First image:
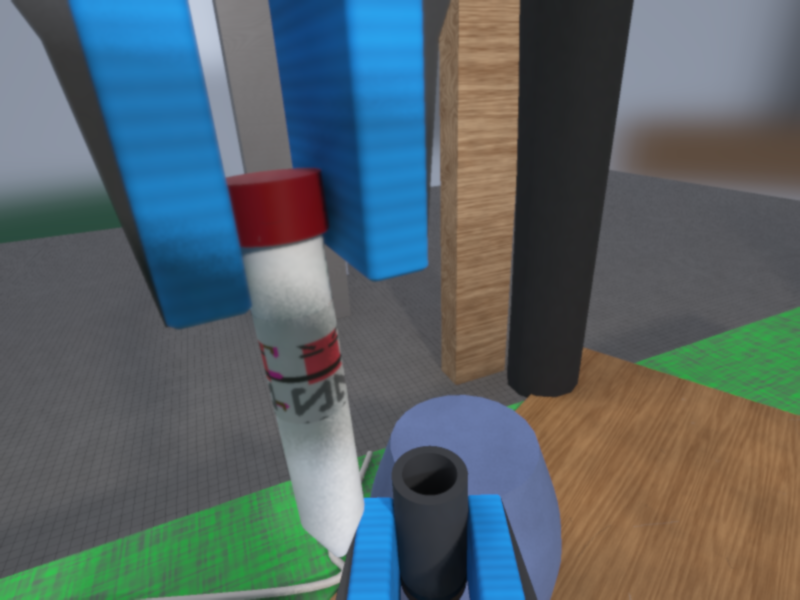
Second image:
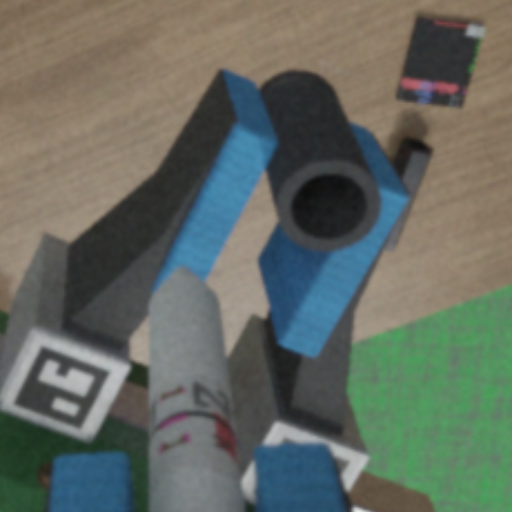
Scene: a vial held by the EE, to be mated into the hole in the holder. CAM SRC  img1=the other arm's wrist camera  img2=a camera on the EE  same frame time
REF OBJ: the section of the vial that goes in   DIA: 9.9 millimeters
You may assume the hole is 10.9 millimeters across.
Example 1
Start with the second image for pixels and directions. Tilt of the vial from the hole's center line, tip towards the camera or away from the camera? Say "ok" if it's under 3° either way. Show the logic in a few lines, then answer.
If it were straight, the vial would be seen about 35° from end-on
It's seen about 33° from end-on
Its back end leans 35 - 33 = 2° towards the camera, so its tip points away from the camera
Final answer: ok
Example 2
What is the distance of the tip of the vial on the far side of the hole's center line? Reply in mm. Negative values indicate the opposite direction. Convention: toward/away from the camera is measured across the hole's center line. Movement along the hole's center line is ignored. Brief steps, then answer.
The second image: tip at x=182, y=273, hole at x=328, y=206
The first image: tip at x=340, y=549, hole at x=429, y=473
Let g be the gap along the axis, d the offset away from the second image's camera, and s the offset to the right in the second image
s ≈ -22.6 mm
In the second image it looks 3.0 mm out along the axis: 0.55 g + 0.83 d + 0.11 s = 3.0
In the first image it looks -11.4 mm out along the axis: 0.69 g - 0.57 d + 0.43 s = -11.4
Solving: g = 2.0 mm, d = 5.3 mm
Final answer: 5.3
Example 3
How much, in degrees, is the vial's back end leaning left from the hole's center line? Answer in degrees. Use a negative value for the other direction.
0
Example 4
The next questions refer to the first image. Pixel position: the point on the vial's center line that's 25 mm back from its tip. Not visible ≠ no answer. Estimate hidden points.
x=315, y=423
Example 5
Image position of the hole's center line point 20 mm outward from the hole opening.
x=426, y=389
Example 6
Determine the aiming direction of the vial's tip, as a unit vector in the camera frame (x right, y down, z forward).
[0.09, 0.92, 0.38]
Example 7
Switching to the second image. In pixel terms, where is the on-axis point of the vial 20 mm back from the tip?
x=187, y=361
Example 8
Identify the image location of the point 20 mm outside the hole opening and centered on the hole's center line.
x=358, y=292
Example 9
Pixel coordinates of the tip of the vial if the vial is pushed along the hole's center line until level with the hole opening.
x=181, y=264
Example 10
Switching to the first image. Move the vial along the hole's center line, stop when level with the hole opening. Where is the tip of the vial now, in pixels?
x=341, y=558
